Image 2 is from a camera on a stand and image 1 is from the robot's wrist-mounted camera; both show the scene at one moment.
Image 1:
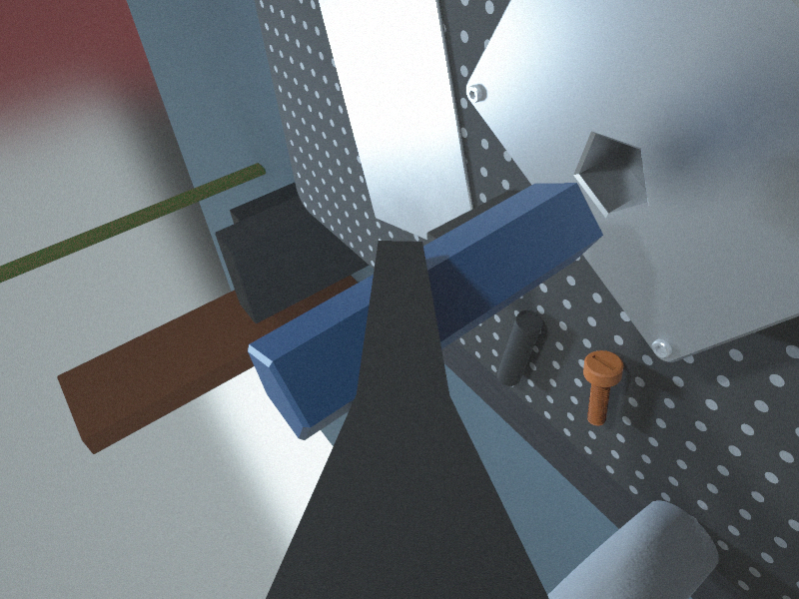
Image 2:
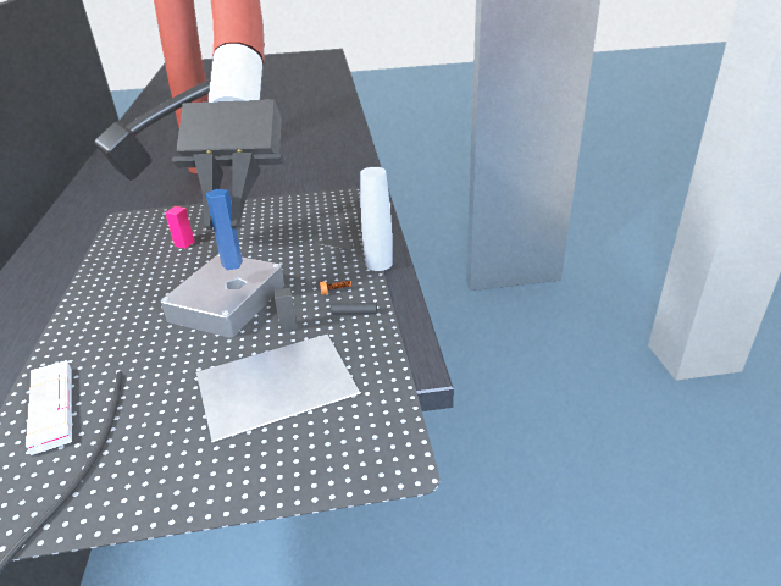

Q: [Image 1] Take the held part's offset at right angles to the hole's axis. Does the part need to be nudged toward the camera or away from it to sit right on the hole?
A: Away from it
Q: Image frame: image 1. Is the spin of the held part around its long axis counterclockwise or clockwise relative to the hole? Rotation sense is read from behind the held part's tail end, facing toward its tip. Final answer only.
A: counterclockwise
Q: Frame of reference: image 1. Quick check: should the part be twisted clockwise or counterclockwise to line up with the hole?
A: clockwise
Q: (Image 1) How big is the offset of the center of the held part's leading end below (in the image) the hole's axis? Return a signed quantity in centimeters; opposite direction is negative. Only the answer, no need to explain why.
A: +0.4
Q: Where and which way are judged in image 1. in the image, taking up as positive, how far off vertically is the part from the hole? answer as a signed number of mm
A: -4 mm
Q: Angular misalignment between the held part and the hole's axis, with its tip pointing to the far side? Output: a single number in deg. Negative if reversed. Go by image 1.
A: 0
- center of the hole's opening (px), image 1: [610, 176]
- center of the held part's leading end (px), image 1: [566, 217]
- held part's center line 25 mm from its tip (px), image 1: [498, 259]
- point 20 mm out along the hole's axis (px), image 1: [561, 204]
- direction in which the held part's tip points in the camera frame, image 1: [0.79, -0.47, 0.40]
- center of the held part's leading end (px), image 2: [232, 265]
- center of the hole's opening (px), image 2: [235, 284]
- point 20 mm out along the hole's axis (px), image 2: [231, 269]
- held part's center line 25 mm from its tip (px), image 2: [228, 246]
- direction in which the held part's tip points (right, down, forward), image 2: [0.04, 0.84, 0.54]
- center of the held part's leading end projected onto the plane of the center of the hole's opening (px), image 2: [236, 282]
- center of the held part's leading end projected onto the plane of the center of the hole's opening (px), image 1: [621, 186]
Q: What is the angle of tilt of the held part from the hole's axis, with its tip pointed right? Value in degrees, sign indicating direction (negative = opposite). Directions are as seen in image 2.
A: -1
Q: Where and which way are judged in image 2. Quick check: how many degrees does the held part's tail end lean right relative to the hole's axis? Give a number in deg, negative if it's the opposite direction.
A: +1
